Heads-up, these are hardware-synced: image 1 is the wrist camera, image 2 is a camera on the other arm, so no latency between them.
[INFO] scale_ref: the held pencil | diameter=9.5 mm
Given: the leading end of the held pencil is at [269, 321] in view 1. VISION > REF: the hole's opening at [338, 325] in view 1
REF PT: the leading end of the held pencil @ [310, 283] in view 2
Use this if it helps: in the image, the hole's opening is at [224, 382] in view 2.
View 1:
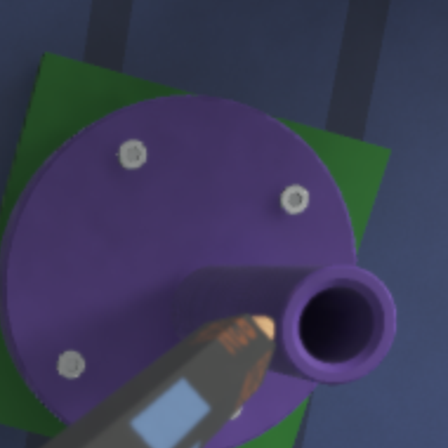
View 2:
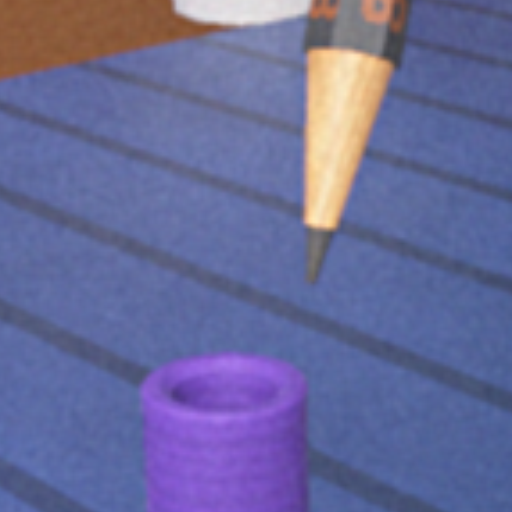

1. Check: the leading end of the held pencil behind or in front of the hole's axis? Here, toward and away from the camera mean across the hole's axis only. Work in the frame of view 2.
Behind
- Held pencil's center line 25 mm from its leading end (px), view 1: [227, 359]
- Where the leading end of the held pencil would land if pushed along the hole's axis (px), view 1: [255, 319]
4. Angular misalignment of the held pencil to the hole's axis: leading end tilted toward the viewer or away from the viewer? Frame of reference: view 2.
Toward
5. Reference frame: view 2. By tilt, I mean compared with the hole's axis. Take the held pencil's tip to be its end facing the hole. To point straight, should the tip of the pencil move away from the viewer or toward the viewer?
away
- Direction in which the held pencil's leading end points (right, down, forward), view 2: [-0.18, 0.98, 0.01]
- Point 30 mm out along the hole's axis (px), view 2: [214, 63]
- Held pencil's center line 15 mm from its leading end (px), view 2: [338, 126]
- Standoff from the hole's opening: 6.9 mm
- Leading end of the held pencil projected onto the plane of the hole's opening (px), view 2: [310, 350]
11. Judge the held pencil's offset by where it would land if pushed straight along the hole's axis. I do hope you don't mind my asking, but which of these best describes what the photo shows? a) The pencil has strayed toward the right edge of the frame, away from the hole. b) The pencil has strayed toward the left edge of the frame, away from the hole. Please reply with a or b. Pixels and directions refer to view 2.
a
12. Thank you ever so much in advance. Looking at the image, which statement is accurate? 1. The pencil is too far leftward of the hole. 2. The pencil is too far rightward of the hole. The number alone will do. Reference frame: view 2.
2
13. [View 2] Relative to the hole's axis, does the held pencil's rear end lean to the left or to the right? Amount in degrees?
Right, 11 deg
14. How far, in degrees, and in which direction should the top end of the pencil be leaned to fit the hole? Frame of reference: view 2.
11° to the left
